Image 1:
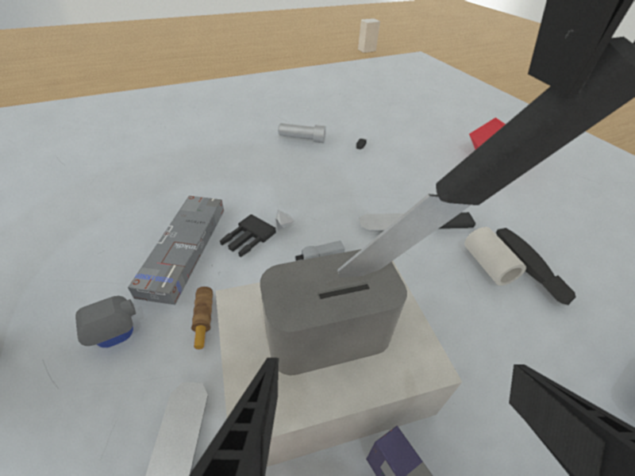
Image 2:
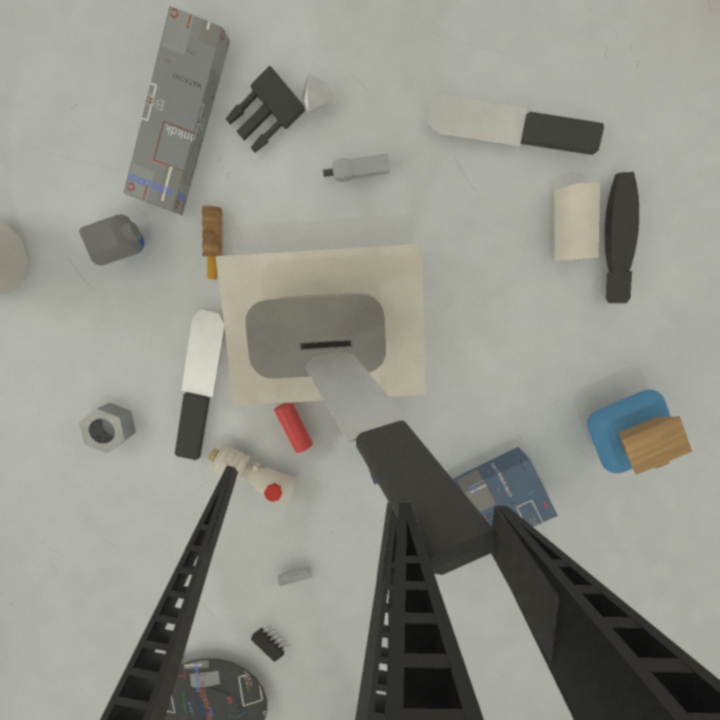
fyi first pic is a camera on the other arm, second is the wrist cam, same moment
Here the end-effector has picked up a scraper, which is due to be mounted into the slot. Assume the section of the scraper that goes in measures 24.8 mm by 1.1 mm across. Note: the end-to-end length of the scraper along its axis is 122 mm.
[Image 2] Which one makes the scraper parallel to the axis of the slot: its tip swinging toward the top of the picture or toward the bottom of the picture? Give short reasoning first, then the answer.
Tip at (325, 354)
50 mm back along its center line: (362, 407)
If it were straight, that would be at (313, 377)
The difference has a component of 33.9 px toward the bottom of the picture
At about 2.47 px/mm, that's 33.9 / 2.47 = 13.7 mm
Its tail end leans asin(13.7 / 50) = 16° that way, so its tip points toward the top of the picture
So: down

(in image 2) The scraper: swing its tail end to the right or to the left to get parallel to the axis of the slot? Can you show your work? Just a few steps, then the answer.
Tip at (325, 354)
50 mm back along its center line: (362, 407)
If it were straight, that would be at (313, 377)
The difference has a component of 47.4 px to the right
At about 2.55 px/mm, that's 47.4 / 2.55 = 18.6 mm
Its tail end leans asin(18.6 / 50) = 22° that way, so its tip points to the left
So: left

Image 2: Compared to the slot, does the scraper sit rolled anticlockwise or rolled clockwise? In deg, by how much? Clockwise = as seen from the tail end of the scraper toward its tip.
4° anticlockwise

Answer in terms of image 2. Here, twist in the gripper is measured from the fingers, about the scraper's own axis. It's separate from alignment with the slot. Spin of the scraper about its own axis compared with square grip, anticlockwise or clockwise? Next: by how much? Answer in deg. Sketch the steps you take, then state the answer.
Across its tip, its midline runs from (312, 357) to (338, 351)
Square in the fingers, that would run from (312, 356) to (338, 353)
So it's rolled about 6° anticlockwise
So: 6° anticlockwise

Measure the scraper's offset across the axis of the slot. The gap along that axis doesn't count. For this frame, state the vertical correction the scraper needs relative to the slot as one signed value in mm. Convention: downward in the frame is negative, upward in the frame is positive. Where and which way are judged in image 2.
+2.7 mm

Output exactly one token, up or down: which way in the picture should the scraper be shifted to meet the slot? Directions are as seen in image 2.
up

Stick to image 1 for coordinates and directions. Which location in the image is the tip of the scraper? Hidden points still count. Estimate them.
(350, 276)

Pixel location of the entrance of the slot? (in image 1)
(344, 290)

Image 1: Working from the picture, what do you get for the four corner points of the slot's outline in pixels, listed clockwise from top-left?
(318, 293), (367, 282), (370, 287), (320, 298)

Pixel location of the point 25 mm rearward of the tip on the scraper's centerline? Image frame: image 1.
(381, 253)

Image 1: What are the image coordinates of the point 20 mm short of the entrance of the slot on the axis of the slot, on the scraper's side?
(348, 265)

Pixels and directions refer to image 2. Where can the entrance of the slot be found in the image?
(325, 345)

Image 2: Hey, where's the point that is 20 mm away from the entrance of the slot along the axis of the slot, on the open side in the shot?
(322, 351)

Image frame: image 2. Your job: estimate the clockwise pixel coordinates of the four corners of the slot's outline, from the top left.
(300, 343), (350, 340), (351, 346), (300, 349)

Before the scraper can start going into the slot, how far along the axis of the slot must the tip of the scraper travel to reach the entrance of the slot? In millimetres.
14.6 mm

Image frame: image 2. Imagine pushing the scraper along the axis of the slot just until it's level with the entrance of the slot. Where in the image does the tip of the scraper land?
(327, 350)

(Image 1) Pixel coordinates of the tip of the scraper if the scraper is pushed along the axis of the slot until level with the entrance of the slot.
(347, 294)

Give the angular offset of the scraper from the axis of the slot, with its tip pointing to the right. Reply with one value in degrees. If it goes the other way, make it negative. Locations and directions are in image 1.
-27

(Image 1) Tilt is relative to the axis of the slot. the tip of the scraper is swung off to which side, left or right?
left
